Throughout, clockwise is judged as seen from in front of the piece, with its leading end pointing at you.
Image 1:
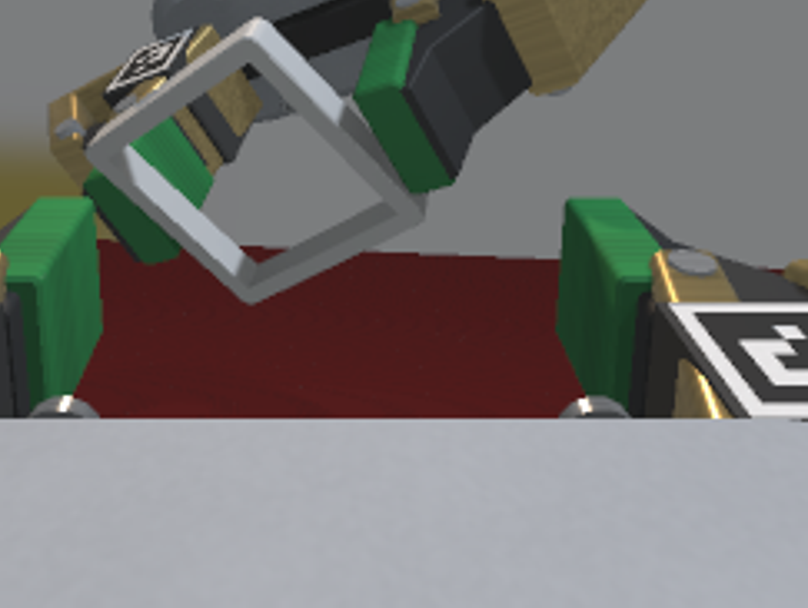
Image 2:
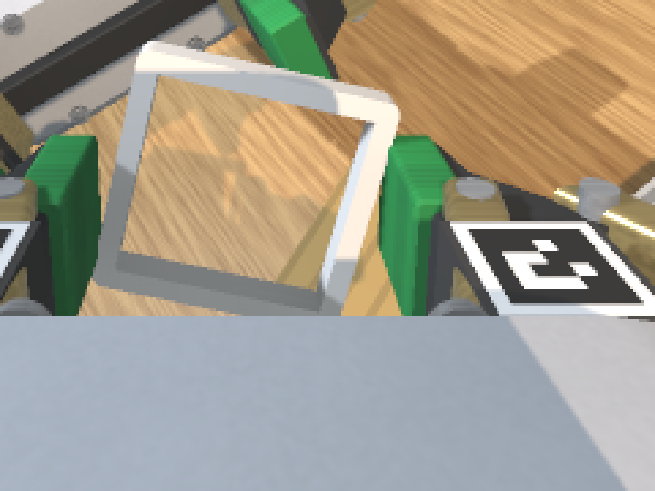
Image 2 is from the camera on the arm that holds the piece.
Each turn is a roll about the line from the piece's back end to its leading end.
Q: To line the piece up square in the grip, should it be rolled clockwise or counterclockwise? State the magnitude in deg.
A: Clockwise, 13 degrees

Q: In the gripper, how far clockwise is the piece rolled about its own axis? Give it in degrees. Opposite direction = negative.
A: -13
